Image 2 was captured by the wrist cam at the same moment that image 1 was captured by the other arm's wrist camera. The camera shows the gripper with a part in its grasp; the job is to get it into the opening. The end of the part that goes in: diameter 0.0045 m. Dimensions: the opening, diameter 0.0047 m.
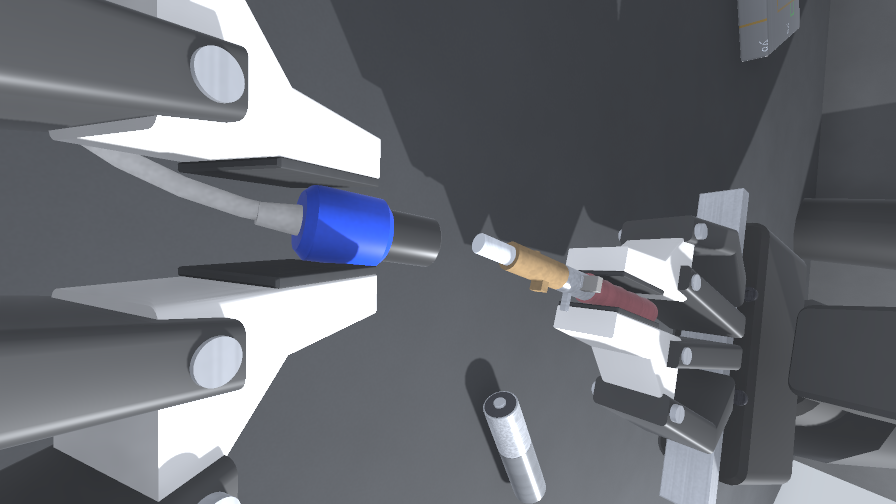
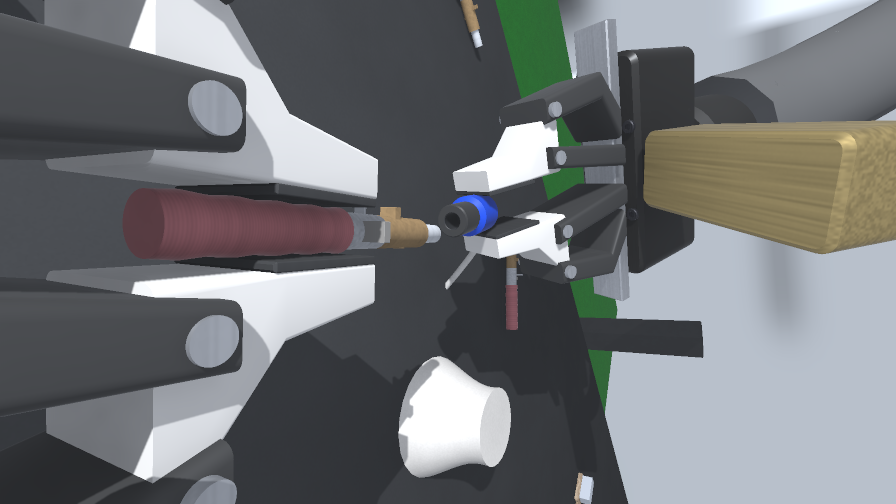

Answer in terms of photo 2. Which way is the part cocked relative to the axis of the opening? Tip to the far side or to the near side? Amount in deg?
Far side, 3°

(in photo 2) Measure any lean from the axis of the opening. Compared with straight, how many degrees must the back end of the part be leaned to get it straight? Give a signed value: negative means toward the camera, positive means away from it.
+3°

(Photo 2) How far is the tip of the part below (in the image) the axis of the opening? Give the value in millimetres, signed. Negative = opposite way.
1.6

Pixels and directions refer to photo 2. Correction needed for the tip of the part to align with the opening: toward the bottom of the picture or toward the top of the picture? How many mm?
Up, 1.6 mm

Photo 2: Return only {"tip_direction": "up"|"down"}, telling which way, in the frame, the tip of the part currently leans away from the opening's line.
{"tip_direction": "down"}

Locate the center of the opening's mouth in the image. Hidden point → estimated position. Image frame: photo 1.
x=429, y=242

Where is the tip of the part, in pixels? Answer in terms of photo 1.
x=478, y=242

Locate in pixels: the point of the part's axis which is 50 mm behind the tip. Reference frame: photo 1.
x=617, y=300

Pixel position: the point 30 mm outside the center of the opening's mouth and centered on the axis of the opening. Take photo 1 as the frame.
x=540, y=261

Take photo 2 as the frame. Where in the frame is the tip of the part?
x=433, y=233

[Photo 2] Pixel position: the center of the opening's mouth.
x=452, y=221

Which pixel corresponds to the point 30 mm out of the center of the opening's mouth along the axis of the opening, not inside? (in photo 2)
x=393, y=239

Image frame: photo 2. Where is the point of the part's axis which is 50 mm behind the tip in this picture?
x=265, y=227

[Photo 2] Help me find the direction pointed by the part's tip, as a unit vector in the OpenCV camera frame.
[0.40, -0.02, 0.92]

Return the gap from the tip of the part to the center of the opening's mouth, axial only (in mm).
11.5 mm

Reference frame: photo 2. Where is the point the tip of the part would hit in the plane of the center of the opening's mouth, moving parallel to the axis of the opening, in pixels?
x=452, y=227

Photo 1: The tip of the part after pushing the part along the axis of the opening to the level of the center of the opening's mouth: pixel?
x=430, y=234

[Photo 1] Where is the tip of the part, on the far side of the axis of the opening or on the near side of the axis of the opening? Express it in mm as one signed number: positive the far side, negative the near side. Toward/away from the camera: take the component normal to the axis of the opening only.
0.3
